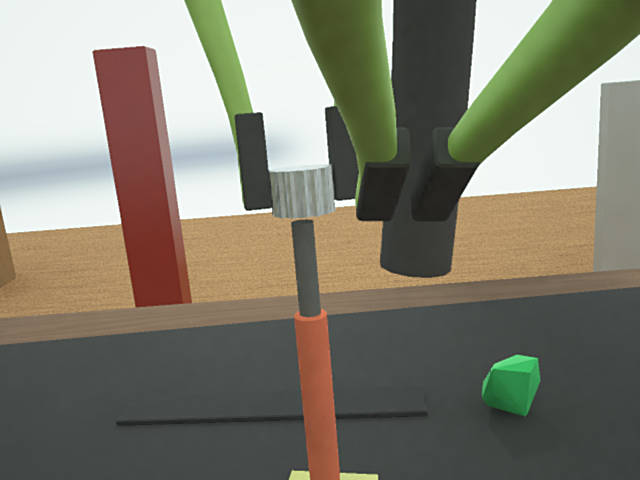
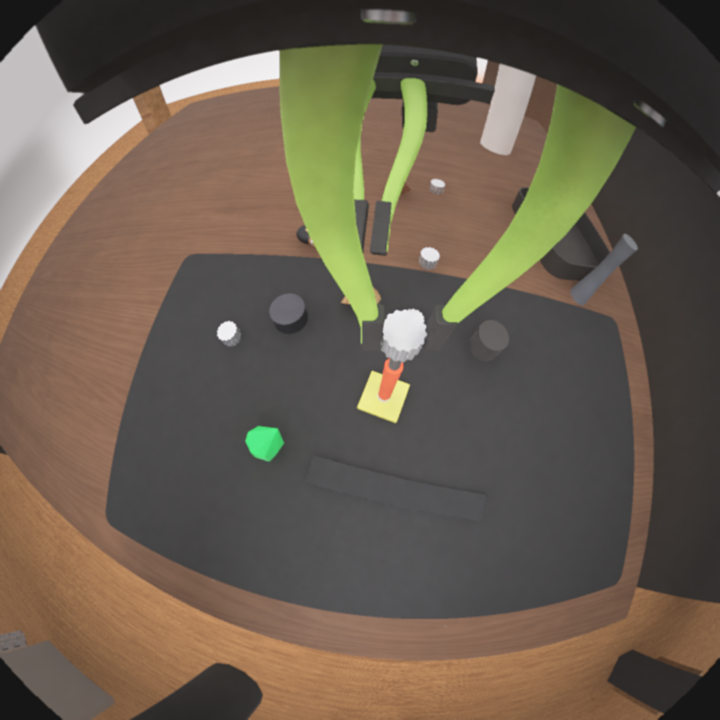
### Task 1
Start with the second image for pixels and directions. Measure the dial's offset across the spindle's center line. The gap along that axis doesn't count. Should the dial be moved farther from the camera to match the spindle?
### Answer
Yes
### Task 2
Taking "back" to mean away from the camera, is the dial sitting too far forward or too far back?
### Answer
too far forward
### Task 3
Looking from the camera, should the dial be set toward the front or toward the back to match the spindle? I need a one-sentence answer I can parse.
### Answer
It should be set toward the back.
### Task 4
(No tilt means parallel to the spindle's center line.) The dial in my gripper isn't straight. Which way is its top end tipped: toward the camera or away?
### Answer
Toward the camera.
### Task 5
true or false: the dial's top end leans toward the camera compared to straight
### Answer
true
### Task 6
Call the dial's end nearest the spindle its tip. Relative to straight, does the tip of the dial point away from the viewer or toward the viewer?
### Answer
away
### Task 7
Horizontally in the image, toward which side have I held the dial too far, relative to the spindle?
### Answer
The left.
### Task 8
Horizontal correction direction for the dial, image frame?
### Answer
right
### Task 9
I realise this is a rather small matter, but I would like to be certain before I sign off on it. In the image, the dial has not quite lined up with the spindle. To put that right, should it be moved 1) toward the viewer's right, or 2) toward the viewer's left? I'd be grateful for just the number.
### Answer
1
